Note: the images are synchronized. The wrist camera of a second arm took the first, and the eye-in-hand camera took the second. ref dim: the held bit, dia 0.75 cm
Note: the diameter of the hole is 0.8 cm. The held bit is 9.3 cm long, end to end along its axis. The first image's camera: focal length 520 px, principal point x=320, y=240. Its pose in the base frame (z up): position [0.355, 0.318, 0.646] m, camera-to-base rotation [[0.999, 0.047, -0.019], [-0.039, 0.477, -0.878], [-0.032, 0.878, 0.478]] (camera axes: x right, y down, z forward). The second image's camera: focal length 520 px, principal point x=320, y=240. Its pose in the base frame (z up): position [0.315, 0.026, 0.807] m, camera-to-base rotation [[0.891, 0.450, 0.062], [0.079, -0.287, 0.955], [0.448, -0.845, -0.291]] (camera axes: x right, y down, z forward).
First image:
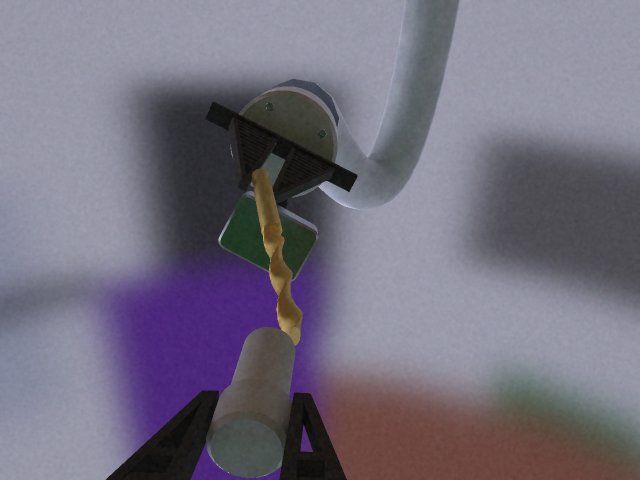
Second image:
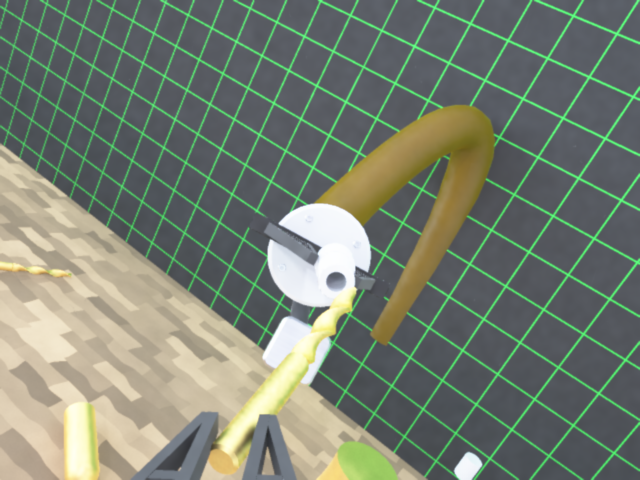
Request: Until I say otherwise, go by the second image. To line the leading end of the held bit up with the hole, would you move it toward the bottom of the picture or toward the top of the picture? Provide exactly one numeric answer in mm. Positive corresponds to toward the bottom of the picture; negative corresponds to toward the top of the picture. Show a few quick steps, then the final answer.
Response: Leading end at x=350, y=295, hole at x=336, y=281
Gap along the axis ≈ 5.4 mm
Pushed straight in, it lands at x=349, y=291
Its miss has a component of 9.6 px toward the bottom of the picture
Scale that way ≈ 2.57 px/mm
Offset = 9.6 / 2.57 = 3.7 mm
Answer: -3.7
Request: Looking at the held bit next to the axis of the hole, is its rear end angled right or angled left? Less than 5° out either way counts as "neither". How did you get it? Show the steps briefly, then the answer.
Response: Leading end at x=350, y=295
50 mm back along its center line: x=299, y=360
If it were straight, that would be at x=358, y=343
The difference has a component of 59.1 px left
At about 3.59 px/mm, that's 59.1 / 3.59 = 16.5 mm
Its rear end leans asin(16.5 / 50) = 19° that way, so its leading end points right
Answer: left
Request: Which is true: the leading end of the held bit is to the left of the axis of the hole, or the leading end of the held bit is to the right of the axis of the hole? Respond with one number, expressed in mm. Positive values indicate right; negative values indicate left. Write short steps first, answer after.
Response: Leading end at x=350, y=295, hole at x=336, y=281
Gap along the axis ≈ 5.4 mm
Pushed straight in, it lands at x=349, y=291
Its miss has a component of 13.6 px right
Scale that way ≈ 2.64 px/mm
Offset = 13.6 / 2.64 = 5.2 mm
Answer: 5.2
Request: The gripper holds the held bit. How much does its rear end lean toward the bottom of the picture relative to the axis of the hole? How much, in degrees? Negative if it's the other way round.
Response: 7
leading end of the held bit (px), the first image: x=294, y=336
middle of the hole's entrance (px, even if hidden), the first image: x=269, y=349
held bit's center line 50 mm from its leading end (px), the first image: x=272, y=234
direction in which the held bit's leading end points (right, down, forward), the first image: [0.19, 0.58, -0.79]
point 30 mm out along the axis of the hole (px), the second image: x=337, y=304
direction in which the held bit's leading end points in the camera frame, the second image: [0.34, -0.27, 0.90]
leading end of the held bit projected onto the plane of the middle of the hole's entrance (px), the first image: x=292, y=347
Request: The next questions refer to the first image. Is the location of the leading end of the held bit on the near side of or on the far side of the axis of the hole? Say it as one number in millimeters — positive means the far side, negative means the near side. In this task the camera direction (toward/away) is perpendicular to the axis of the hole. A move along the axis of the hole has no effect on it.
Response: -2.0
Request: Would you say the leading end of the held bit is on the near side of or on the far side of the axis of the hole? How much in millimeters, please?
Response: near side, 2.0 mm
